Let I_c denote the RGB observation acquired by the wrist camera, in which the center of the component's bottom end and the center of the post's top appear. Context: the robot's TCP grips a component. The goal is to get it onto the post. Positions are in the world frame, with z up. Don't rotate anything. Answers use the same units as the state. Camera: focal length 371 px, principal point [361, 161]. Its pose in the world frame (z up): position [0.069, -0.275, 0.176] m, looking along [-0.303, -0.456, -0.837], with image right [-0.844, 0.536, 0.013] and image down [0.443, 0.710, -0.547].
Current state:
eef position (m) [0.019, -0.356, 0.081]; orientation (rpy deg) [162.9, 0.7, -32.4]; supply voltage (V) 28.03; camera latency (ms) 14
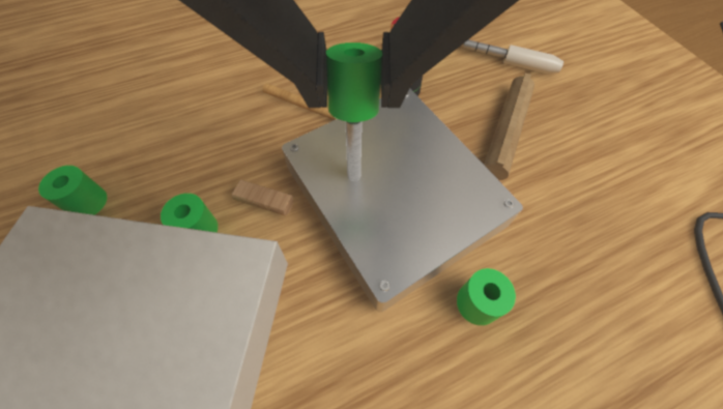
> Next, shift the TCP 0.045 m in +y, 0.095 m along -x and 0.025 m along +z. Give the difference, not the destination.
[-0.095, 0.045, 0.025]

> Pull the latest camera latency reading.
14 ms
